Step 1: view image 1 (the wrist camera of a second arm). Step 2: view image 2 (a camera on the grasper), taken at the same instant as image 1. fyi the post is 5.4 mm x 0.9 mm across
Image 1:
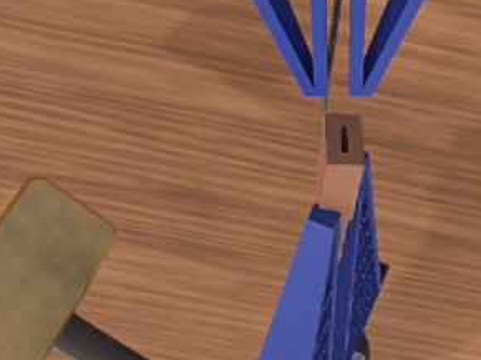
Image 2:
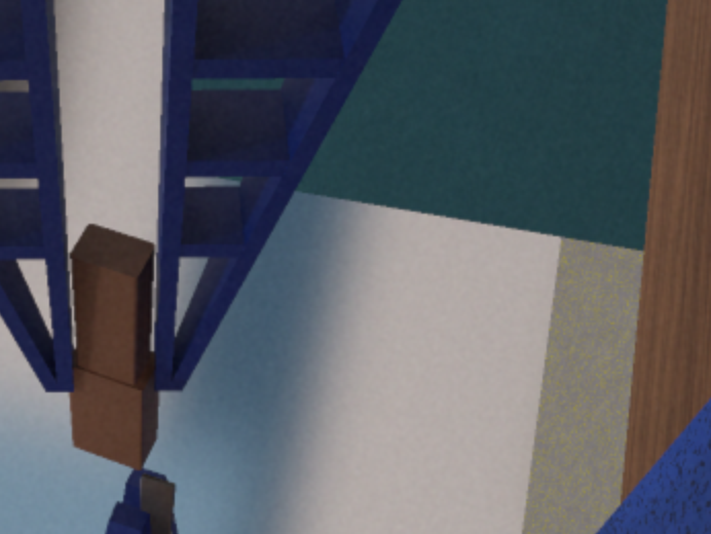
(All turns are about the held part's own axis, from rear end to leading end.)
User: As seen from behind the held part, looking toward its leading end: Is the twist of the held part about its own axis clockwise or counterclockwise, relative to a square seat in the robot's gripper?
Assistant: Clockwise
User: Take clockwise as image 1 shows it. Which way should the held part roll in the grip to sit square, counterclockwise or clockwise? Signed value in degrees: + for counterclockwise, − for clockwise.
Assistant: -24
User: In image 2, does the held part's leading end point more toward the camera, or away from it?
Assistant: Away
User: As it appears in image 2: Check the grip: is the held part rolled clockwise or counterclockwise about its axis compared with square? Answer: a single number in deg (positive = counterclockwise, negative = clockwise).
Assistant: -24
